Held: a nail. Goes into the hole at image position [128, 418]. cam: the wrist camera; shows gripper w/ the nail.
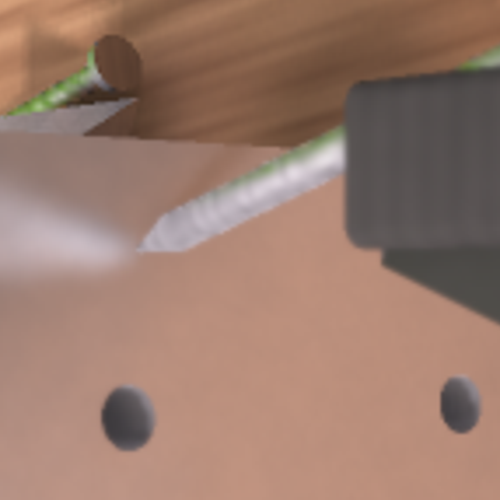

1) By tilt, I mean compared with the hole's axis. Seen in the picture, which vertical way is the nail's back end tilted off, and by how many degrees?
Up, 11.2°
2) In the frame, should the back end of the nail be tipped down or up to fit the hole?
down
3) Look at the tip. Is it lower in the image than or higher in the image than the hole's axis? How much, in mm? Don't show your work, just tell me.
higher, 9.6 mm
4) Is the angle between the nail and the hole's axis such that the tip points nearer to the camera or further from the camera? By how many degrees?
nearer, 1.4°
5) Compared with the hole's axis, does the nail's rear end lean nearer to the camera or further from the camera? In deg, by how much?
further, 1.4°
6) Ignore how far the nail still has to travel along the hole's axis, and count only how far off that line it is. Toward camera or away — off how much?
1.9 mm away from the camera.
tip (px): (139, 249)
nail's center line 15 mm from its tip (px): (304, 168)
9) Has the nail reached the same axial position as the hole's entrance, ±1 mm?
yes
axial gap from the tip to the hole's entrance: 0.2 mm
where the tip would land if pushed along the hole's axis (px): (137, 250)
